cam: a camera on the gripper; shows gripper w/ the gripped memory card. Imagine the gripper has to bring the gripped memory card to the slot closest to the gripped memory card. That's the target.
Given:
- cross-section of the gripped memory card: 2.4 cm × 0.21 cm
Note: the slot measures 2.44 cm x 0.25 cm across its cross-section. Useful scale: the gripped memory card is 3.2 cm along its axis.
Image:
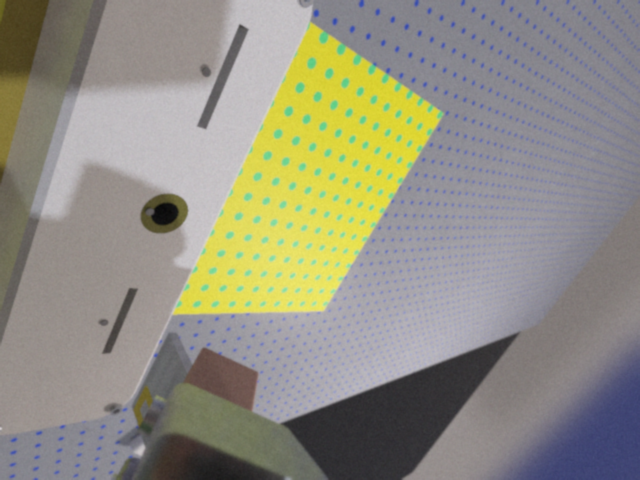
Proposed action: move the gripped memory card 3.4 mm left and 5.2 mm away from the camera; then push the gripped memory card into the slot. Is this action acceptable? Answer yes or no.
Yes. It's already straight, so go ahead.
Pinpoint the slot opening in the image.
(119, 322)
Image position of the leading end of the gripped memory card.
(153, 369)
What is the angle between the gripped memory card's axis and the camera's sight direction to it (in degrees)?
52
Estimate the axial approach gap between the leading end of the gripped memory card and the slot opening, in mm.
23.9
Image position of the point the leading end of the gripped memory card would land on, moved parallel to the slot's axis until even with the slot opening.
(127, 305)
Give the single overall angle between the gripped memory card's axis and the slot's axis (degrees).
1
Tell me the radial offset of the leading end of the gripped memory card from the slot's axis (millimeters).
6.2
